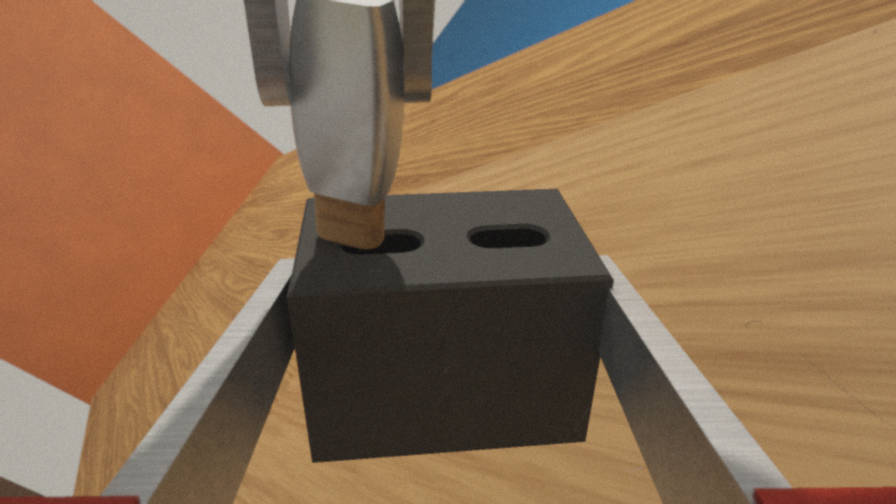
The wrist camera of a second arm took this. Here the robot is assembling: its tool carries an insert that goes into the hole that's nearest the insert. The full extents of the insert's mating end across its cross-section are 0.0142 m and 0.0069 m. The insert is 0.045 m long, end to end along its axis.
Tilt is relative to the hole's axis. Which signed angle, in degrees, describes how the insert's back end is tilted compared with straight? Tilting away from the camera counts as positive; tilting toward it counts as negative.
-3.0°
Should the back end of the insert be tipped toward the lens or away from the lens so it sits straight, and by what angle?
Away from the lens, 3.0°
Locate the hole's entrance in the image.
(381,241)
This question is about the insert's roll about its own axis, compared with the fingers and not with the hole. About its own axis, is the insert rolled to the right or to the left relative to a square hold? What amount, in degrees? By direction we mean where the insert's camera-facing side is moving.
25.2° left
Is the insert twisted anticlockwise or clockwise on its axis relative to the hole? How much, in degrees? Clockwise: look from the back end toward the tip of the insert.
25.1° clockwise
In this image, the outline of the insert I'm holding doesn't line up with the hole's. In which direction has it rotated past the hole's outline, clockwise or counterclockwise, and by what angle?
Clockwise, 25.1°.
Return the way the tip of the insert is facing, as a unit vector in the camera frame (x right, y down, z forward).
[-0.07, 0.83, 0.55]
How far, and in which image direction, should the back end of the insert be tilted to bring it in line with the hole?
3.2° to the left
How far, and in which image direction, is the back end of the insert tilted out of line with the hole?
3.2° to the right
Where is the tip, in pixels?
(350,236)
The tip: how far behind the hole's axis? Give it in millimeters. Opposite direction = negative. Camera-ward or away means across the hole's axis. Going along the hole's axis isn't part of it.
+1.8
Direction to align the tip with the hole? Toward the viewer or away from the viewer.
toward
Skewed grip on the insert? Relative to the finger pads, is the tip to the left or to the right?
left
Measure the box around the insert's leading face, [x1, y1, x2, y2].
[318, 223, 382, 249]
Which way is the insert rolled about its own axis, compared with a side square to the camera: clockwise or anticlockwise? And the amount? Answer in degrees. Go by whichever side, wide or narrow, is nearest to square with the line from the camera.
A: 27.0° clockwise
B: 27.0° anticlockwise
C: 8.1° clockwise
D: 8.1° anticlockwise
A
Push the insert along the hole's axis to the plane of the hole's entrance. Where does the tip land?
(350,238)
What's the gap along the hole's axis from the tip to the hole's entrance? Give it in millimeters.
0.7 mm
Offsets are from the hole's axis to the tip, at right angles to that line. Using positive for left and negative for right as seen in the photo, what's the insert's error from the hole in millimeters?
+6.2 mm
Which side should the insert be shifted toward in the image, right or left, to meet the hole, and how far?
Right, 6.2 mm
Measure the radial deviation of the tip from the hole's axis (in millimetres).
6.4
